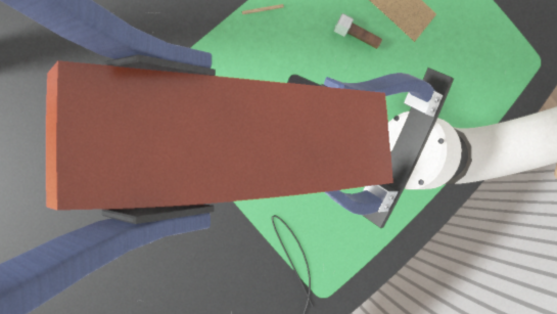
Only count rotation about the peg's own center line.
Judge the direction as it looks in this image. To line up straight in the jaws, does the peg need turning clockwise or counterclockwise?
clockwise
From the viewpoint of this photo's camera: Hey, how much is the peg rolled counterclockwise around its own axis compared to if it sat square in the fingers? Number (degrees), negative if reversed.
5.6
